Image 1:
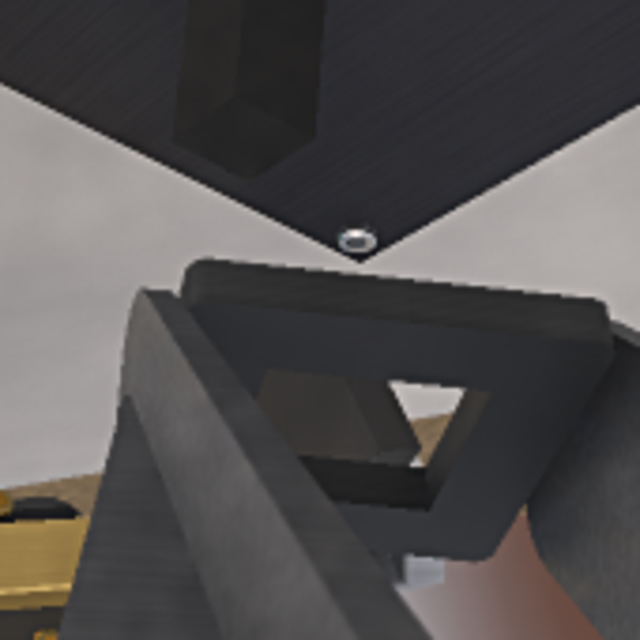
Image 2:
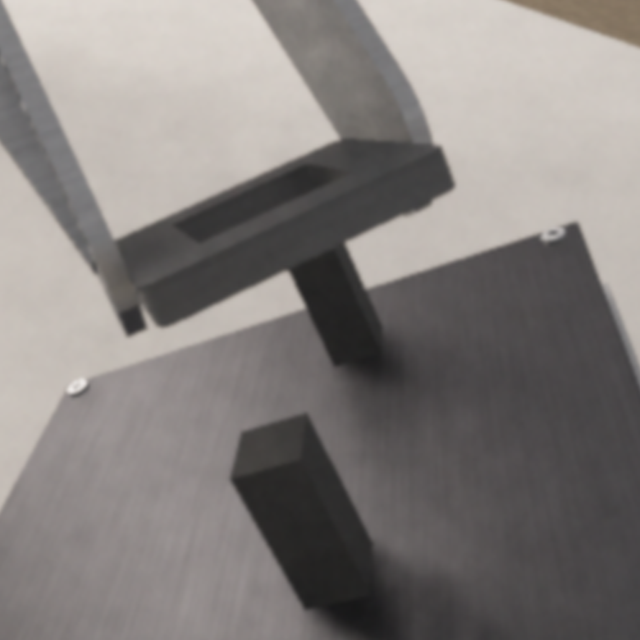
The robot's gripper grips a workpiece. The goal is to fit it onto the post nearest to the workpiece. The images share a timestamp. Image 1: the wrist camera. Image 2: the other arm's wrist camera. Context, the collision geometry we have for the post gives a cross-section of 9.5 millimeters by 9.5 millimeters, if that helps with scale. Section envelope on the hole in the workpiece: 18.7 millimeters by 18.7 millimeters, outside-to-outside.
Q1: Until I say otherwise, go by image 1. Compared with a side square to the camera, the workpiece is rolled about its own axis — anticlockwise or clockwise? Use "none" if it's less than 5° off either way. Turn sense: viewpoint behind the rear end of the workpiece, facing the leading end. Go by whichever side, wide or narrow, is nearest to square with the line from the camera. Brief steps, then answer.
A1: Across its leading end, its midline runs from [155, 379] to [543, 418]
Square to the camera, that would run from [153, 410] to [553, 387]
So it's rolled about 16° clockwise
Answer: clockwise
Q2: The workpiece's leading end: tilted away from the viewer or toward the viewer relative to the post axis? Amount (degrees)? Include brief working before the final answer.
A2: Leading end at [349, 399]
10 mm back along its center line: [355, 494]
If it were straight, that would be at [342, 501]
The difference has a component of 6.5 px toward the viewer
At about 5.09 px/mm, that's 6.5 / 5.09 = 1.3 mm
Its rear end leans asin(1.3 / 10) = 7° that way, so its leading end points away from the viewer
Answer: 7° away
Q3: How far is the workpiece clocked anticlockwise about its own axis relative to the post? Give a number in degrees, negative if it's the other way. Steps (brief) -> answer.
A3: Across its leading end, its midline runs from [155, 379] to [543, 418]
Matched to the post, that would run from [192, 326] to [493, 466]
So it's rolled about 28° anticlockwise
Answer: 28
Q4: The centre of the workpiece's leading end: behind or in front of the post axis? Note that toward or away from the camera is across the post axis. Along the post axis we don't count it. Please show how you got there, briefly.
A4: Image 1: leading end at [349, 399], post at [242, 140]
Image 2: leading end at [273, 236], post at [269, 444]
Let g be the gap along the axis, d the offset away from image 1's camera, and s the offset to the right in image 1
s ≈ 11.4 mm
In image 1 it looks 21.8 mm out along the axis: 0.81 g + 0.59 d - 0.02 s = 21.8
In image 2 it looks 20.8 mm out along the axis: 0.85 g - 0.51 d + 0.12 s = 20.8
Solving: g = 24.8 mm, d = 3.3 mm
Answer: behind
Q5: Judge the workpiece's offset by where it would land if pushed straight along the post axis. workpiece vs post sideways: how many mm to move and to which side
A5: 11.4 mm, left
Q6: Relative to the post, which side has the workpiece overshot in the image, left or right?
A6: Right
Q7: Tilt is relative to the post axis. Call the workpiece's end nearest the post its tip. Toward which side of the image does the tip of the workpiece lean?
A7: Left
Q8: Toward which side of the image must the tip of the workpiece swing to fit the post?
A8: Right
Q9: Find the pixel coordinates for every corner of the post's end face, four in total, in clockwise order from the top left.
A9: [171, 142], [233, 96], [315, 138], [250, 182]
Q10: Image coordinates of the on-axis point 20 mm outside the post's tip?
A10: [224, 322]
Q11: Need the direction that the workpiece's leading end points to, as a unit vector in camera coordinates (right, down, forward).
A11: [0.08, -0.81, 0.58]
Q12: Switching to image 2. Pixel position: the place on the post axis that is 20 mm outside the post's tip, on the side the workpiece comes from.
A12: [200, 317]
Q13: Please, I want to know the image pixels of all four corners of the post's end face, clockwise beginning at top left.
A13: [241, 431], [307, 412], [299, 459], [229, 479]
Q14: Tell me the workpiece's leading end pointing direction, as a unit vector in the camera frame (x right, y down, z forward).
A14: [0.36, 0.89, 0.27]
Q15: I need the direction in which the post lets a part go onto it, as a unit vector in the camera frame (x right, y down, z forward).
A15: [0.37, 0.83, 0.42]
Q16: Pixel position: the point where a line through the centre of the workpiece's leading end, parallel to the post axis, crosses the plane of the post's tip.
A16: [352, 400]
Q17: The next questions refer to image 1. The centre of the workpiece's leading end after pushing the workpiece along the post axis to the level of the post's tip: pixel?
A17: [363, 168]
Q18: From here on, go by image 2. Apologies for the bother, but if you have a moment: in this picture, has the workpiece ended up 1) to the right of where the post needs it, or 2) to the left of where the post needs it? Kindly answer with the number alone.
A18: 1
